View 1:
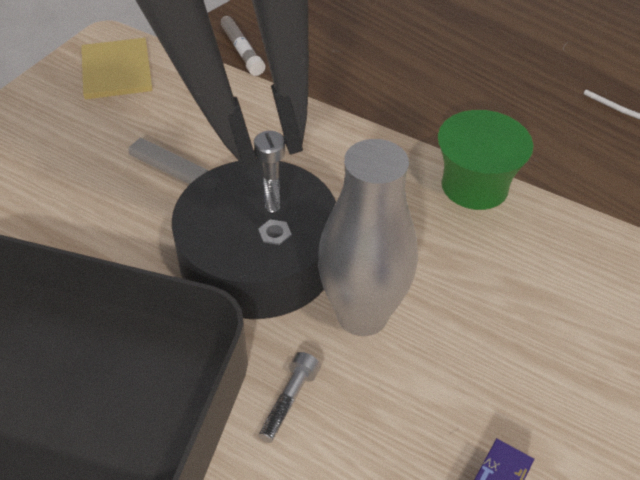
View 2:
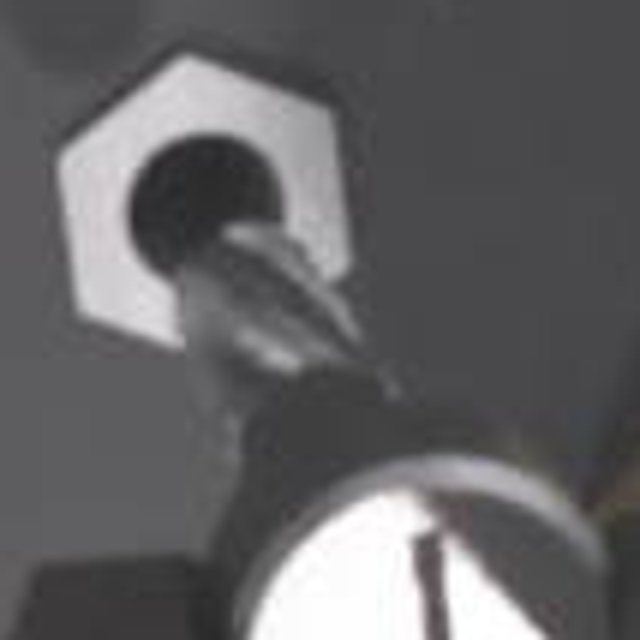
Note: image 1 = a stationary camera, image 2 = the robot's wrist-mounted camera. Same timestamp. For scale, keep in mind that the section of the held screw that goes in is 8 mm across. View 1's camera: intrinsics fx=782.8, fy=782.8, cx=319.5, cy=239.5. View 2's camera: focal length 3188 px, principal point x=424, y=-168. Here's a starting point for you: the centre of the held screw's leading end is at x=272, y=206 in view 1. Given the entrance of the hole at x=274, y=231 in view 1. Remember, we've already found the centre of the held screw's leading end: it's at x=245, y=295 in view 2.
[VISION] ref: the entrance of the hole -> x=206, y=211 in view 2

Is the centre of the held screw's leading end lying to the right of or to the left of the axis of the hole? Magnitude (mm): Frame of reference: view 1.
left, 1 mm

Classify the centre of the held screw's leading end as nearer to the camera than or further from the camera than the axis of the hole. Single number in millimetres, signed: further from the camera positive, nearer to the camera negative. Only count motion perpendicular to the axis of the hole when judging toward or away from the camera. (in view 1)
0

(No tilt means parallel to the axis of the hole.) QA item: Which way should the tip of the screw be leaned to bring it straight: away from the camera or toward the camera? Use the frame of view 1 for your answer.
The tip should be leaned 2.3° toward the camera.

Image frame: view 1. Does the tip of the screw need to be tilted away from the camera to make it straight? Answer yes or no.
no
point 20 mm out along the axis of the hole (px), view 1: x=273, y=206
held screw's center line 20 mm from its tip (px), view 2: x=308, y=420
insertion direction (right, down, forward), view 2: [-0.20, -0.10, 0.97]
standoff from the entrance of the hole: 20 mm
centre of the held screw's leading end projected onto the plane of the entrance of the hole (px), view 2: x=195, y=213
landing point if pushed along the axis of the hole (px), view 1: x=273, y=231

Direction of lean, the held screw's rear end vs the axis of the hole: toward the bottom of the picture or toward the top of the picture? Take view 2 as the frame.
down

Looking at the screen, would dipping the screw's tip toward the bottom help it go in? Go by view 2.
Yes
